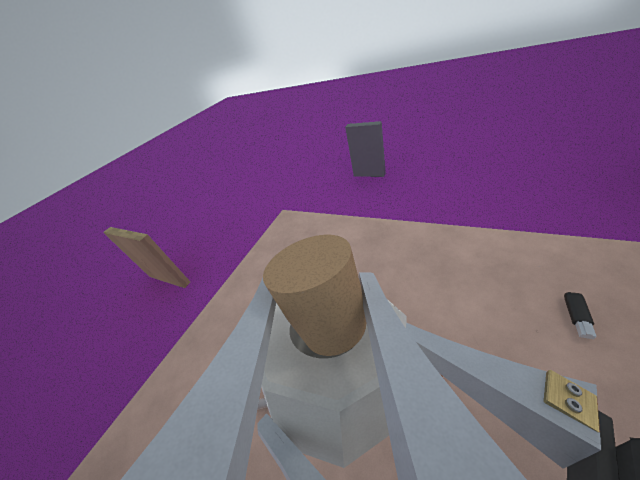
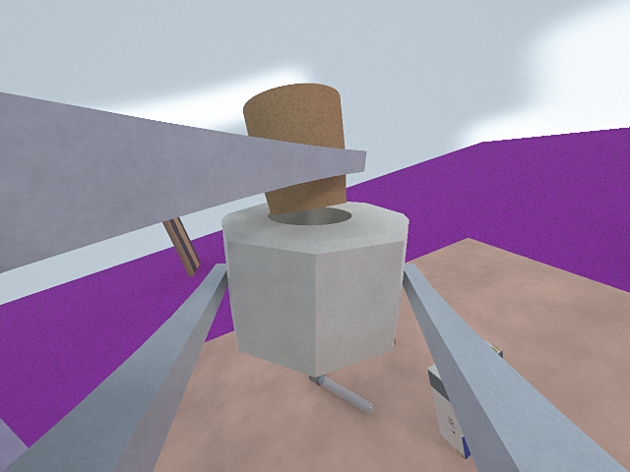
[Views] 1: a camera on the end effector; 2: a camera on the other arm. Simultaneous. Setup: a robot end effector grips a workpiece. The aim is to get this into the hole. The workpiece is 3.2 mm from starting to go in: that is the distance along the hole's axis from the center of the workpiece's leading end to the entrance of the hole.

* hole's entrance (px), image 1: (325, 326)
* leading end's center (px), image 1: (334, 326)
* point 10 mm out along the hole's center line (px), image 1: (323, 308)
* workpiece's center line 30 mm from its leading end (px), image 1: (310, 269)
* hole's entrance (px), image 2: (309, 214)
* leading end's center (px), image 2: (308, 208)
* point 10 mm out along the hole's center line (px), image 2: (309, 187)
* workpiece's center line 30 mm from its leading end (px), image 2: (294, 119)
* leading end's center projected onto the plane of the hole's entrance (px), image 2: (309, 217)
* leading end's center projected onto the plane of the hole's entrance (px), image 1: (335, 332)
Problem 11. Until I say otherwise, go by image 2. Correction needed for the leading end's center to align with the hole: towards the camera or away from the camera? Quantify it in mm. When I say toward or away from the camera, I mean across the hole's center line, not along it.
away, 5.2 mm
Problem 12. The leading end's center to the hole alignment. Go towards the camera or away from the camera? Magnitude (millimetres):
away, 5.2 mm
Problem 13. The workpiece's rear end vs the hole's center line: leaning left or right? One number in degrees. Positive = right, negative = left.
-9
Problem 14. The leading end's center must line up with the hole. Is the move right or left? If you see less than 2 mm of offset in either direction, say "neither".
neither
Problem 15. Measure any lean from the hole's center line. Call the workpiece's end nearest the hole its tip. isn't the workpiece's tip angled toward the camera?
yes
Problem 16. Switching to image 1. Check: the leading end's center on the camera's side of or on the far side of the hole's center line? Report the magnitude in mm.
camera's side, 3.7 mm
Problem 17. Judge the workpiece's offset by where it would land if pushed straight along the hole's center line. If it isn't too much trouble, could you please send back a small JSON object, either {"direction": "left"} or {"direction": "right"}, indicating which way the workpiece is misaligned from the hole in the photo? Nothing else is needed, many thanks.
{"direction": "right"}
